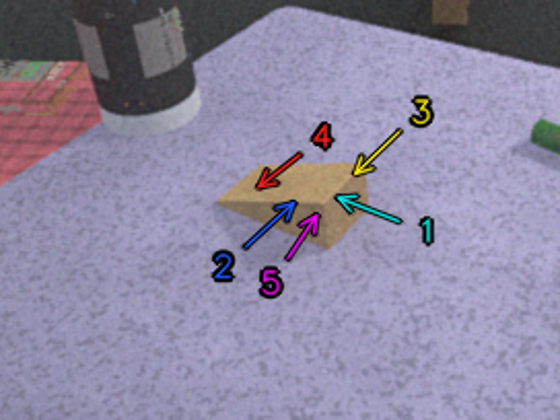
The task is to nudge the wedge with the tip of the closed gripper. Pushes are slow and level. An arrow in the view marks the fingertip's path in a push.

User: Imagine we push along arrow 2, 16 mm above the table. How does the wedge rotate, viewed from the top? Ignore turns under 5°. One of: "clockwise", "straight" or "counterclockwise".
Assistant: straight
